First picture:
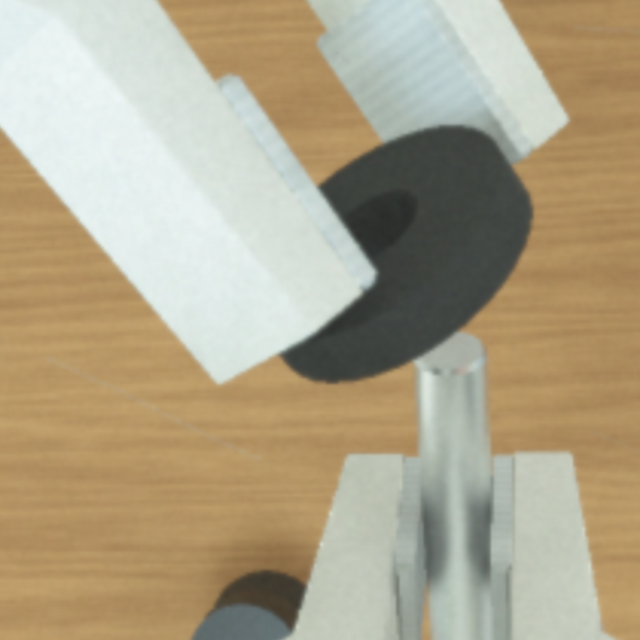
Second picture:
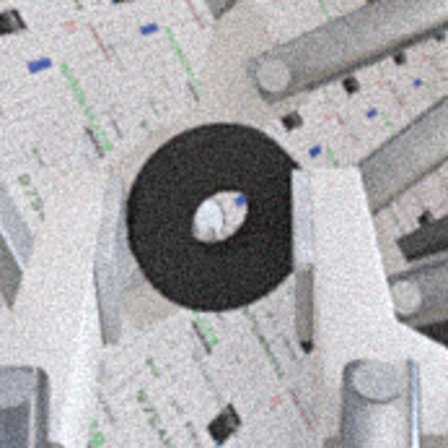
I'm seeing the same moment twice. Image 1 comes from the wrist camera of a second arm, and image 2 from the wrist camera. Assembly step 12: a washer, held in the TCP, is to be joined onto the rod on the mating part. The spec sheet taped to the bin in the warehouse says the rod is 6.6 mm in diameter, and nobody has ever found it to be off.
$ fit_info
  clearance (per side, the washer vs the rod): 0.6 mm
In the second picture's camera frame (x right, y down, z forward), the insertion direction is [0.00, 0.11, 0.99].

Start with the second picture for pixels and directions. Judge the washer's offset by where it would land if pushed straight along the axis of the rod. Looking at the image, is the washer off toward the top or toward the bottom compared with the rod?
It's off toward the top of the image.
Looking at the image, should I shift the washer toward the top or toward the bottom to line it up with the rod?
Shift it toward the bottom of the image.
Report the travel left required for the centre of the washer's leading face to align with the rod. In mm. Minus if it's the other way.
13.0
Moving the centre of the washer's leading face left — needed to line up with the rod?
yes
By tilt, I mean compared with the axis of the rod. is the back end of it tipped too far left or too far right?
right
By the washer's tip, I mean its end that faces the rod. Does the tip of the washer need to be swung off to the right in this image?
Yes.
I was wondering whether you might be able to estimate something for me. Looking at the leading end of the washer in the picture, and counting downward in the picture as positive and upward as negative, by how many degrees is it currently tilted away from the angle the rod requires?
-20.8°
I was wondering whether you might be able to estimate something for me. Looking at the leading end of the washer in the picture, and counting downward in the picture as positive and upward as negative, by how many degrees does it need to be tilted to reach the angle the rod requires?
+20.8°
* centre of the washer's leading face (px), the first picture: (405, 273)
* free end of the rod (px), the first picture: (449, 349)
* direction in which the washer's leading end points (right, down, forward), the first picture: [0.48, 0.67, 0.57]
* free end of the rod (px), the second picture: (118, 250)
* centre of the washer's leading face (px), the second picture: (214, 209)
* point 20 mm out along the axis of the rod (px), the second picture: (97, 258)
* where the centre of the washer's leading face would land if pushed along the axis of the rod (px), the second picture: (220, 207)
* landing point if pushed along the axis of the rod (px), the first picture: (416, 450)
